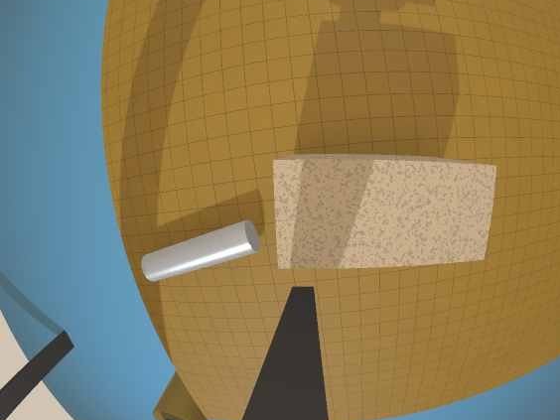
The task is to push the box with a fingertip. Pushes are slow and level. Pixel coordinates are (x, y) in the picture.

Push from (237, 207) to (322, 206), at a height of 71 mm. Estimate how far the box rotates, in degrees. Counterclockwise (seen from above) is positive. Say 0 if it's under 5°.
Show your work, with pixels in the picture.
In the picture, it goes mostly right.
The center of mass is at (375, 197). Projected to the push's height, it's at (385, 206).
The push's line passes through the center of mass.
Pushing right, through the center of mass, slides it with almost no turn.
Answer: 0
